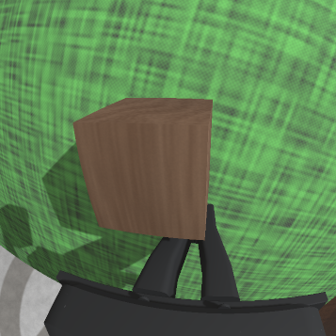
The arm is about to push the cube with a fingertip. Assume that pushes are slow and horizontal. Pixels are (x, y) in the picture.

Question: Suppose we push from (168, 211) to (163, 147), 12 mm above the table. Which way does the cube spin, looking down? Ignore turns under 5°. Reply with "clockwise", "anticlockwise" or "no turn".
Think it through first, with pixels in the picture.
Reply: In the picture, it goes mostly up.
The center of mass is at (156, 159). Projected to the push's height, it's at (163, 148).
The push's line passes through the center of mass.
Pushing up, through the center of mass, slides it with almost no turn.
Answer: no turn
